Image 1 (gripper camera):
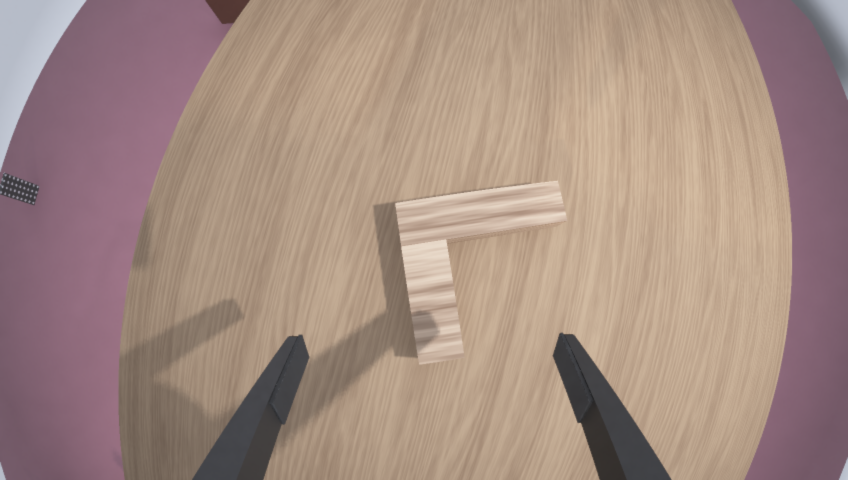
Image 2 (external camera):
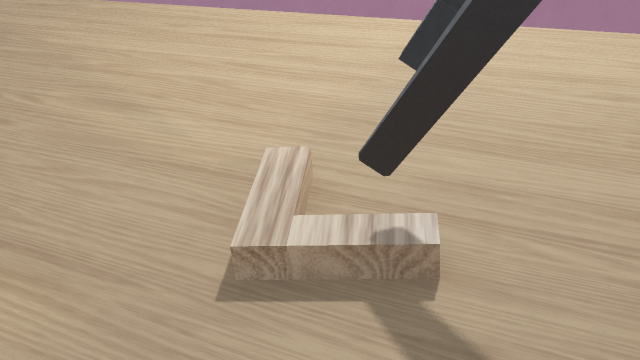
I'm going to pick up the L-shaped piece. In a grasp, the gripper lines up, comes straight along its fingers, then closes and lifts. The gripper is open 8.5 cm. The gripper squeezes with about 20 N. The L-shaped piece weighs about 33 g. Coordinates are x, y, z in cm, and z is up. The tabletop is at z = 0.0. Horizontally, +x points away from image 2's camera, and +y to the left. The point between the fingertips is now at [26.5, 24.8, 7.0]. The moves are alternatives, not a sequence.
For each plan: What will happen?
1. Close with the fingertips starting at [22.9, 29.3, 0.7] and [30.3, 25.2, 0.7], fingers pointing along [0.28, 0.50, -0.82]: It's held firmly, and lifts cleanly.
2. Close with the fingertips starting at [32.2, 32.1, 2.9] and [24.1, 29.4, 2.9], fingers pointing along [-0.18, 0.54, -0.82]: The fingers miss it, and close on air.
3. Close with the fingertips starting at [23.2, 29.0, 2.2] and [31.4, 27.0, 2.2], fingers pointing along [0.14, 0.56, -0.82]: A finger catches its edge, and pushes it aside.
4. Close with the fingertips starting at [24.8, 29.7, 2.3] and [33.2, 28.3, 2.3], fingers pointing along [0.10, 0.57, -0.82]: The fingers miss it, and close on air.
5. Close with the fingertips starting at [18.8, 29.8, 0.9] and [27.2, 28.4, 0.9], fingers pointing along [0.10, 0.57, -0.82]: A finger hits the L-shaped piece on the way in.
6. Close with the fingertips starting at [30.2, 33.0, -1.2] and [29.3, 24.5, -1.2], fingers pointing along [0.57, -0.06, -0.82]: A finger hits the L-shaped piece on the way in.
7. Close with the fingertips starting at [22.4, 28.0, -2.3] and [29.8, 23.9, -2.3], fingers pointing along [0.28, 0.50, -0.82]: A finger hits the table on the way in.
